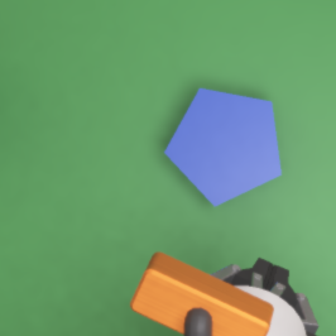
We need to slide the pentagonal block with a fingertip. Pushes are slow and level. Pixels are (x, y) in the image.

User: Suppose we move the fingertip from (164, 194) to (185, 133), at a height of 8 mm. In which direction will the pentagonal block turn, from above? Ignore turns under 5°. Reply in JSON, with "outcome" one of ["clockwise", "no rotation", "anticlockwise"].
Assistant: {"outcome": "clockwise"}
